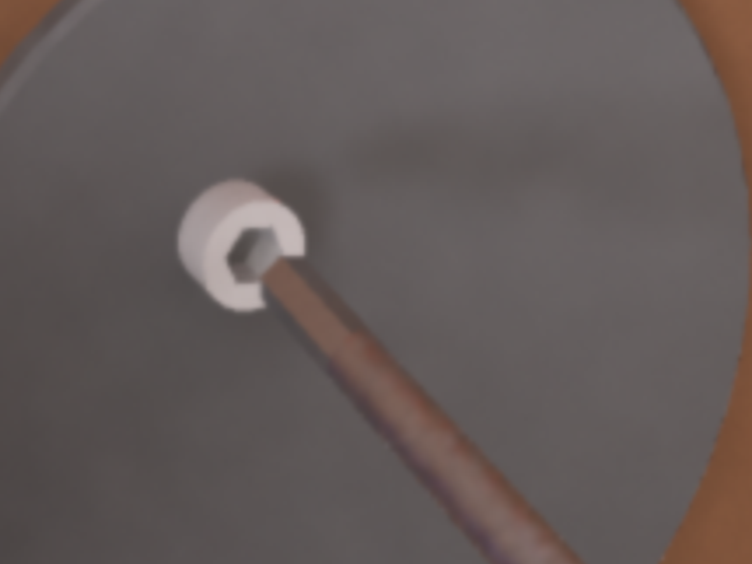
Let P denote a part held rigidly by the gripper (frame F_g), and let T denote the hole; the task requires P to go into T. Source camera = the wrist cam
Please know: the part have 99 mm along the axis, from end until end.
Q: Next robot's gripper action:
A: Swing the part's back end 9° to the left and 16° toward the top of the picture, pivoting on its leading end. Twist it 11° anticlockwise, as seen from its back end. Shift the part 2 mm to the right and 3 mm toward the bottom of the picture. Then slide it straight in.
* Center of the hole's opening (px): [254, 255]
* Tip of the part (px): [280, 275]
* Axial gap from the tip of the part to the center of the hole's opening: 11 mm
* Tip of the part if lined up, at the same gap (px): [311, 304]
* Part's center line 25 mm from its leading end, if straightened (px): [436, 409]
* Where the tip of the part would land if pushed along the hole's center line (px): [225, 228]
